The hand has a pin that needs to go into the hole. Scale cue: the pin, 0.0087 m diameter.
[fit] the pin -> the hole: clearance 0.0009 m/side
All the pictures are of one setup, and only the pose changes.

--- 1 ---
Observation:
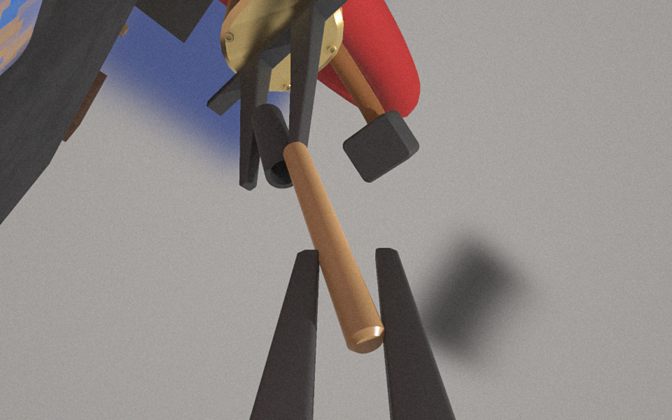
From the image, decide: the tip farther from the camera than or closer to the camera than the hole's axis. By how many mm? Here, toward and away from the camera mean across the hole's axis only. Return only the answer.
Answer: closer, 8 mm
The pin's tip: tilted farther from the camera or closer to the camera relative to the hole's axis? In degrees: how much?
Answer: 0°
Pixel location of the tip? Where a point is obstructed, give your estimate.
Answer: (294,151)
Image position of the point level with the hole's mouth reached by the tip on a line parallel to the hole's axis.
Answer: (294,150)
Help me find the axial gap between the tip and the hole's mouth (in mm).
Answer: 0 mm

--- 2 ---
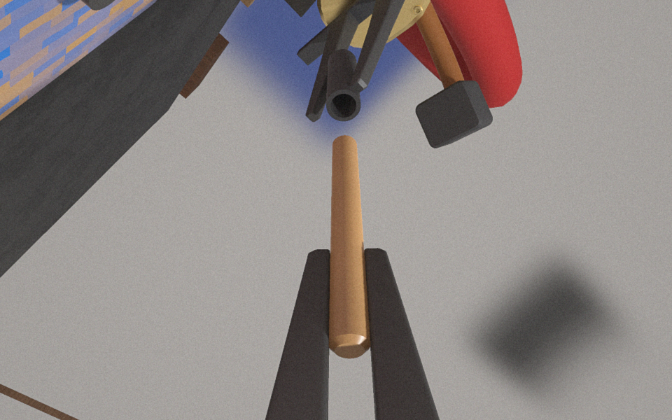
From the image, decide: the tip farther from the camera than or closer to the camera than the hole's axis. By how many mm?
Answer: 0 mm
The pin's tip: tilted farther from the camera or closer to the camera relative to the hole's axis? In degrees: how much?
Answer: 0°
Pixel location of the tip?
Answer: (344,144)
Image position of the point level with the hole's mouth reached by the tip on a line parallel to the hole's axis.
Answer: (343,105)
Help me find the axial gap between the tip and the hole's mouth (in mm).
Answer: 29 mm
